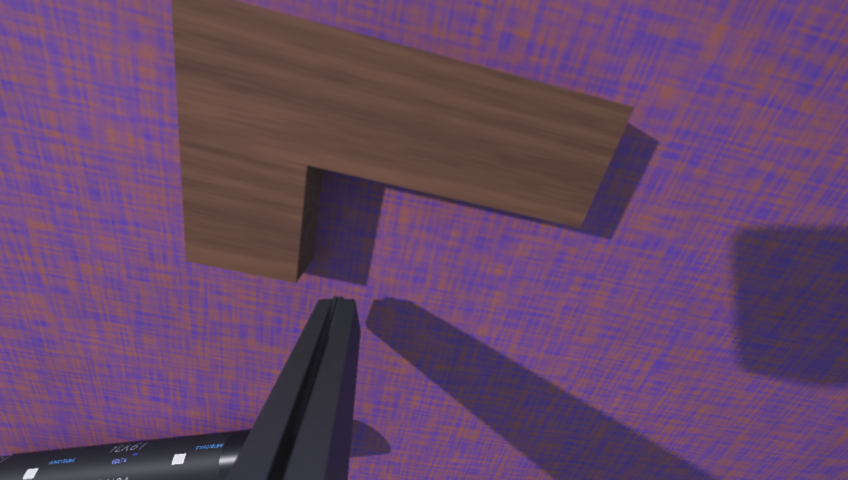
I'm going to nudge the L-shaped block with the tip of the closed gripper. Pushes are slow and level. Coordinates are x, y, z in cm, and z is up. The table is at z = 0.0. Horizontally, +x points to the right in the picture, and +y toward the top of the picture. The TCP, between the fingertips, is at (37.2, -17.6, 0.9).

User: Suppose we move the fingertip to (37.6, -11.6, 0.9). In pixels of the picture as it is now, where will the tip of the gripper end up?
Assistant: (335, 84)

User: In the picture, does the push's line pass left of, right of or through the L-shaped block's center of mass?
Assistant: Left of it

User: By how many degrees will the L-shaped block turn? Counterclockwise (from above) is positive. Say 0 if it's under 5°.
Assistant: -14

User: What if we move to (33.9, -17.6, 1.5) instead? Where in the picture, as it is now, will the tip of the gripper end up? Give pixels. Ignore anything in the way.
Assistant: (220, 324)

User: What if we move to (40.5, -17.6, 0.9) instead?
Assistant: (455, 312)
